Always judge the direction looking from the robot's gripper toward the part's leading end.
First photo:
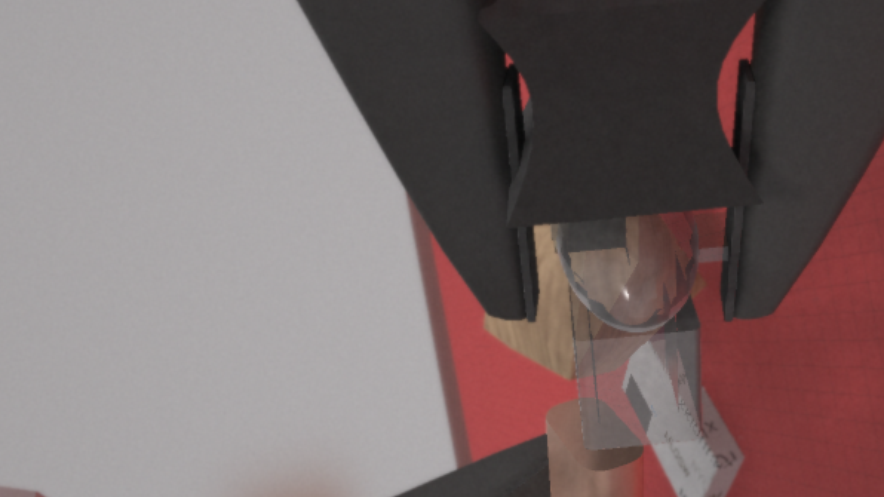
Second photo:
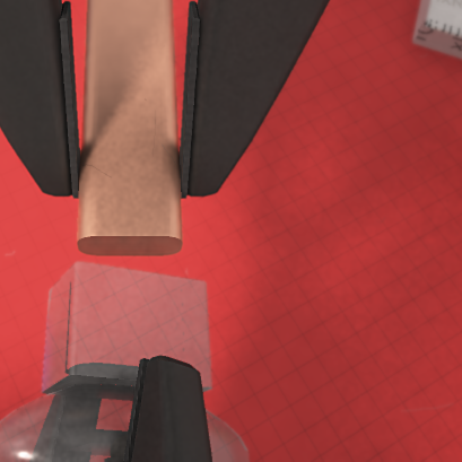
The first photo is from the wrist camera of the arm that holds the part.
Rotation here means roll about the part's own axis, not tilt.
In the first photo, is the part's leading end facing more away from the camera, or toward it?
away

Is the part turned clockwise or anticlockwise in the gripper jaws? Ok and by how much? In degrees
6° anticlockwise
